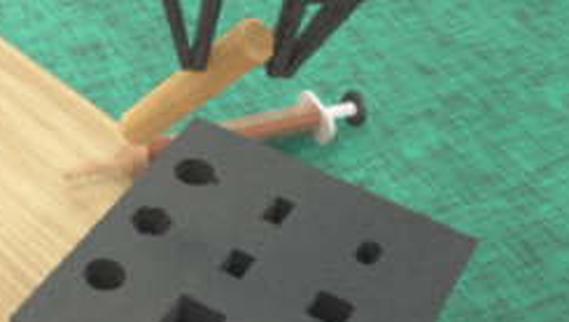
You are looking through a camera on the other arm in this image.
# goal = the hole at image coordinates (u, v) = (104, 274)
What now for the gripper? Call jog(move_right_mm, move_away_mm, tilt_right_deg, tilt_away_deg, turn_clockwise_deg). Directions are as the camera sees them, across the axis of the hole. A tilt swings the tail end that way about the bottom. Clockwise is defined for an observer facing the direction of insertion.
jog(-2.1, -9.9, -25, 22, 0)
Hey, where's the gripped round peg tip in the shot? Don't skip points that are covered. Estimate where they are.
[134, 130]
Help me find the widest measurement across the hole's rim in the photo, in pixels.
43
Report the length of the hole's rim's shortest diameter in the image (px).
32
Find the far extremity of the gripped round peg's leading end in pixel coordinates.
[137, 119]
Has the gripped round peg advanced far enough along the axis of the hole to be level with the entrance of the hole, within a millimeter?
No
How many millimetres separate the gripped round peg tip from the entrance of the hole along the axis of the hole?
42.2 mm
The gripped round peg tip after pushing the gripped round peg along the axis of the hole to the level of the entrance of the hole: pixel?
[116, 248]
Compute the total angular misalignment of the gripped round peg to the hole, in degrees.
33
